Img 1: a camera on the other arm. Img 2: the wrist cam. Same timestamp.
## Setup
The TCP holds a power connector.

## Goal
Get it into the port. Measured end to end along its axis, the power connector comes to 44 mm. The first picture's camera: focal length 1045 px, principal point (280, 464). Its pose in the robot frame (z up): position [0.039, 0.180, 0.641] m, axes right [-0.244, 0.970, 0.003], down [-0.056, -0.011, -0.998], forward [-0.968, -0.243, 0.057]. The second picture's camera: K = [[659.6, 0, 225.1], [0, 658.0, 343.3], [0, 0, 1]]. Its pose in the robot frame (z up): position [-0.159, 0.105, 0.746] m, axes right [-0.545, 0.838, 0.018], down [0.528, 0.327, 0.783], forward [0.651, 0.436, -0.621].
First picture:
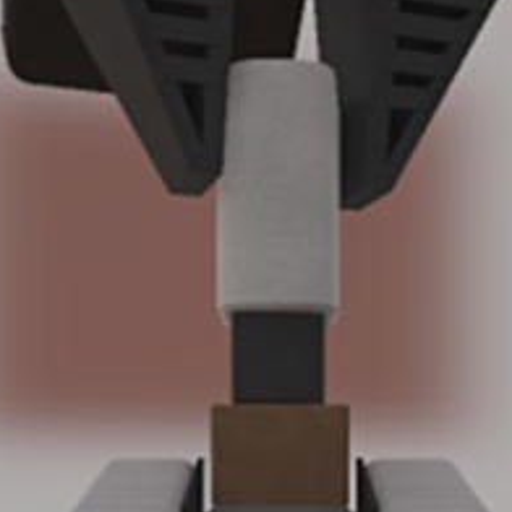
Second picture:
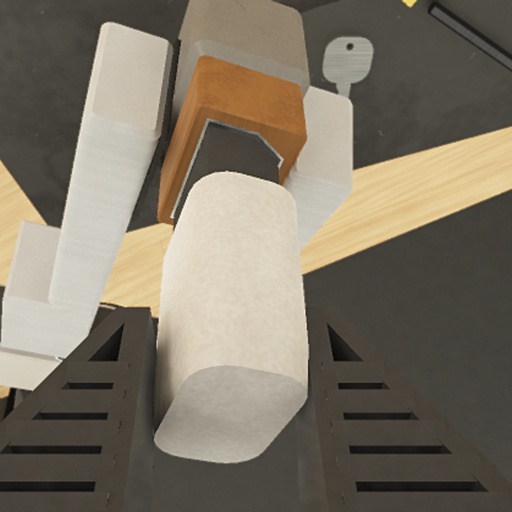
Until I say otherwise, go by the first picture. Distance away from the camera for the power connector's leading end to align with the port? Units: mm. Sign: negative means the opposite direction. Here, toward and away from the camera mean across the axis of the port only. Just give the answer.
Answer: 0.0

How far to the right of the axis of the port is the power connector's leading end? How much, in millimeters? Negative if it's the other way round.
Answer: -0.2
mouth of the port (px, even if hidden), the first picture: (280, 410)
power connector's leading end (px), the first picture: (278, 407)
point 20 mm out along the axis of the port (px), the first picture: (280, 268)
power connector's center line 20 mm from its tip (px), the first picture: (278, 265)
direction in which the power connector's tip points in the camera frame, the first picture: [0.00, 1.00, -0.01]
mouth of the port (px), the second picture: (227, 182)
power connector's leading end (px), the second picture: (226, 183)
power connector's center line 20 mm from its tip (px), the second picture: (226, 274)
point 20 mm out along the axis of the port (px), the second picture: (227, 272)
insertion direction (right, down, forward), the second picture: [0.00, -0.81, 0.59]
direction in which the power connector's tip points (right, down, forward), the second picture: [0.00, -0.81, 0.59]
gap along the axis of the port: 0.4 mm
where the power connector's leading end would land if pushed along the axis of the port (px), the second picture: (226, 182)
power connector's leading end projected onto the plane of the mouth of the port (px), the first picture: (278, 410)
